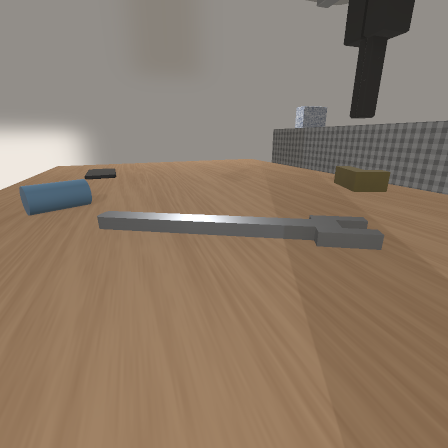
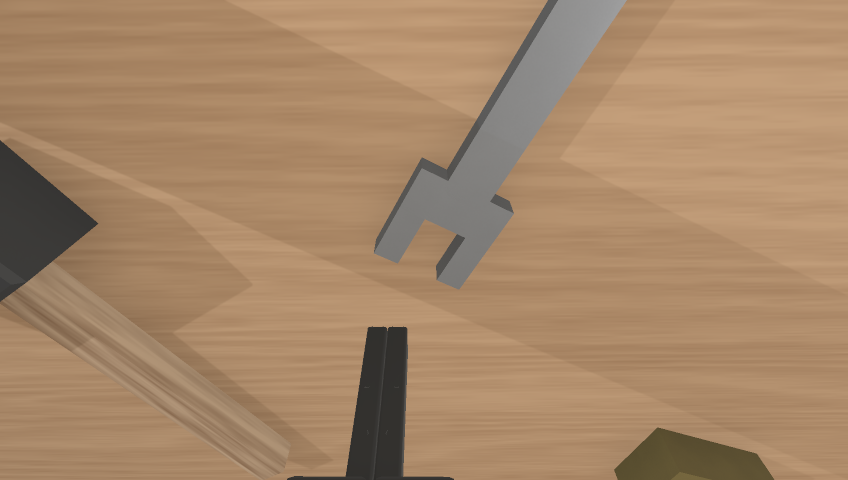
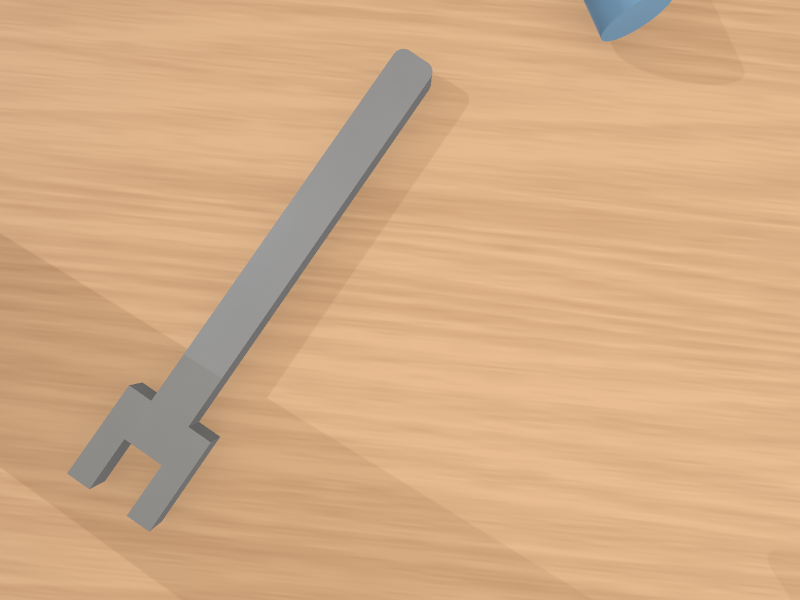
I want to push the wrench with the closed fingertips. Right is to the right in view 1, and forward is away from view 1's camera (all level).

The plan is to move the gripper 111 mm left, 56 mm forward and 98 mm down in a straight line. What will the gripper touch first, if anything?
The wrench
